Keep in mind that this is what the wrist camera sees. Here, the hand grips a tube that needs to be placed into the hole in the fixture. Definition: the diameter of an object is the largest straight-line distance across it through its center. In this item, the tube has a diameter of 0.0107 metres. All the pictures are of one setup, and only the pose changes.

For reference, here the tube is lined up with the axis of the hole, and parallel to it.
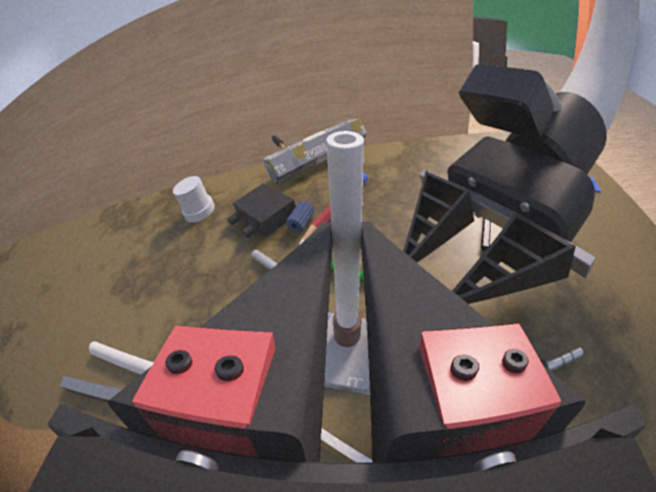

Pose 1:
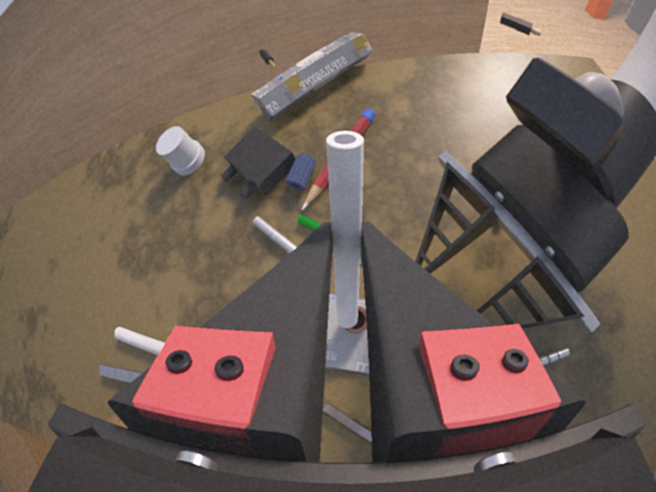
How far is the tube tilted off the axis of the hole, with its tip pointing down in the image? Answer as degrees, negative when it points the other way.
26

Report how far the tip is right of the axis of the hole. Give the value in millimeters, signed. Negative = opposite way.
-4

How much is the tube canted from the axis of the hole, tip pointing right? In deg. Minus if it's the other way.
-1

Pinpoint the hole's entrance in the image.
(355, 319)

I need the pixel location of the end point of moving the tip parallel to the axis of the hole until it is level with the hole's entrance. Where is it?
(347, 320)

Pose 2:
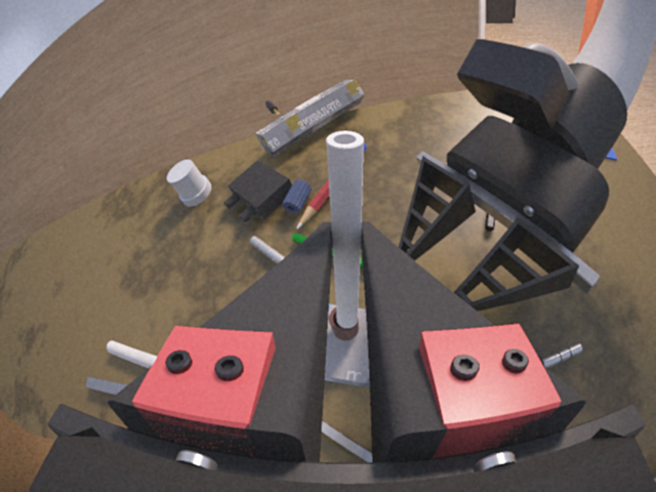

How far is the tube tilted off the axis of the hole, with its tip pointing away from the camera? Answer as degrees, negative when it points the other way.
-10

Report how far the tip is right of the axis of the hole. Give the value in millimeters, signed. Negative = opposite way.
2

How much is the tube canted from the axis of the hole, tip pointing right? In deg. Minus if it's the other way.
-7

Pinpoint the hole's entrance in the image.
(343, 318)

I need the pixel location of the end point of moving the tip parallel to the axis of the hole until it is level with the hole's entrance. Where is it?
(347, 319)

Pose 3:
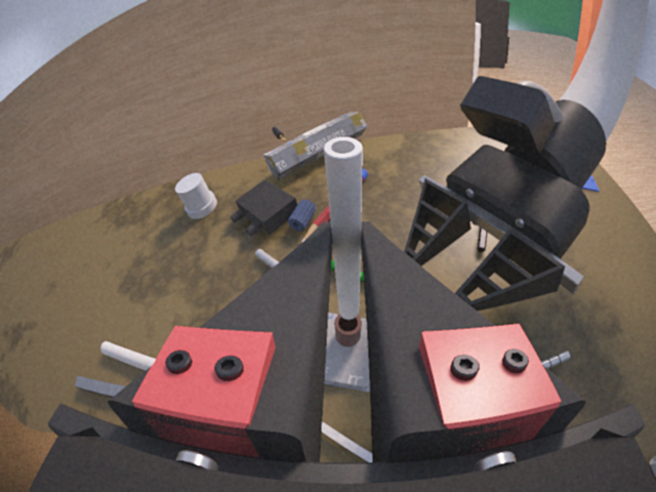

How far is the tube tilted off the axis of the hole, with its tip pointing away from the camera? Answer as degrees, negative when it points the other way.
1

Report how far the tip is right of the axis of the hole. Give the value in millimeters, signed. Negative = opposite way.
0

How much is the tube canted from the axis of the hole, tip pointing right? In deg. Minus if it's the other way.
1

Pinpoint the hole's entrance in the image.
(348, 322)

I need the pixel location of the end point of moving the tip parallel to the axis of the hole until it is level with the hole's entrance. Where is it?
(348, 318)

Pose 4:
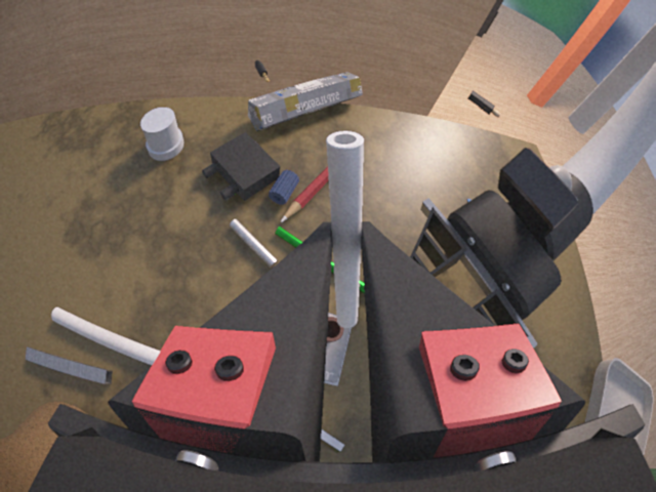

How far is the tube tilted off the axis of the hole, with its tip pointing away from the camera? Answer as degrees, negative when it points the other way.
10

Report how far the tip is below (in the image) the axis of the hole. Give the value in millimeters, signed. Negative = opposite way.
-2

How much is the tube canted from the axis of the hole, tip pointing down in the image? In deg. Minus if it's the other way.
27

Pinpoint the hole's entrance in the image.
(331, 329)

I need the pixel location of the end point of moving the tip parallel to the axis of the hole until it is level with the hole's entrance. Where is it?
(332, 325)

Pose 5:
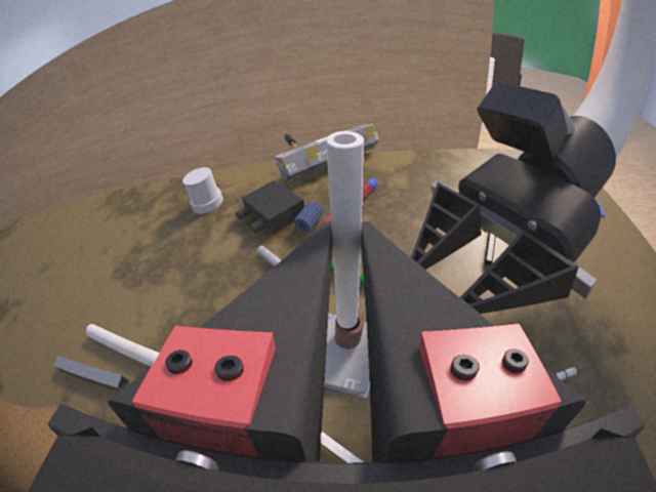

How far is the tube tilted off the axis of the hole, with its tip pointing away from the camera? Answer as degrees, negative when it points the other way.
1

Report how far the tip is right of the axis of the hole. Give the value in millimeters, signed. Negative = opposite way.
-2

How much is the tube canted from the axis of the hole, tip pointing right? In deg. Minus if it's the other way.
3

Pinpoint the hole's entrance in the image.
(349, 321)

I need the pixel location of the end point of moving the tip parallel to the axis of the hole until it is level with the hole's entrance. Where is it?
(346, 321)
